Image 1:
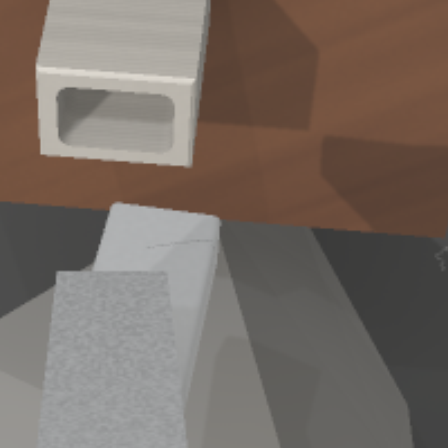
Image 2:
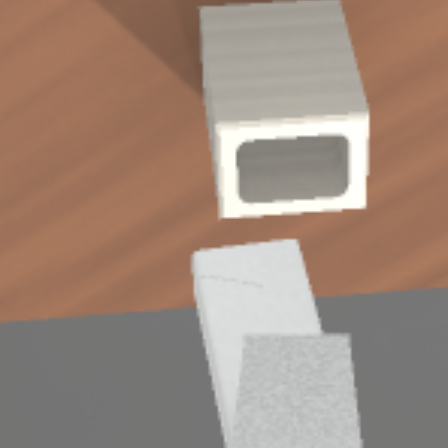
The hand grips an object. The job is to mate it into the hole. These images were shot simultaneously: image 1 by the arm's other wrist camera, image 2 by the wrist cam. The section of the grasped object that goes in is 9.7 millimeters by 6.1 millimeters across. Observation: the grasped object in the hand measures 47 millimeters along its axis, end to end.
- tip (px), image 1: (164, 235)
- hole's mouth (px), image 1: (115, 120)
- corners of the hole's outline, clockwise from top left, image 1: (55, 86), (175, 95), (172, 154), (58, 145)
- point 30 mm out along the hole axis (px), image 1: (73, 371)
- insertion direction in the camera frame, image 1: [0.12, -0.82, 0.57]
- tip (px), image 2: (245, 268)
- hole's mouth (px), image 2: (293, 169)
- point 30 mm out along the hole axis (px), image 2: (334, 379)
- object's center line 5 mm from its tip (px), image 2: (255, 308)
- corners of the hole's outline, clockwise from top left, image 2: (235, 141), (350, 133), (348, 196), (238, 204)
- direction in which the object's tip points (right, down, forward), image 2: [-0.19, -0.80, 0.57]
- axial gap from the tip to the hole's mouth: 0.014 m
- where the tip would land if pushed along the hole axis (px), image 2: (232, 176)
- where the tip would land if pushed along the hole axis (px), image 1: (179, 123)
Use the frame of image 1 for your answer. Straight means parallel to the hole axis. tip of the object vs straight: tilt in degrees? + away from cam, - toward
+6°
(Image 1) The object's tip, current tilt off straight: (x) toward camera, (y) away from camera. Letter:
y
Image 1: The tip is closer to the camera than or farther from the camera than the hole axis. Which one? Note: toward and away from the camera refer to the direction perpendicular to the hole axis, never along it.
closer
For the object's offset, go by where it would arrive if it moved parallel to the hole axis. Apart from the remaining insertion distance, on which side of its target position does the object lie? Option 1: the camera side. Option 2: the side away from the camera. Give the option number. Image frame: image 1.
1
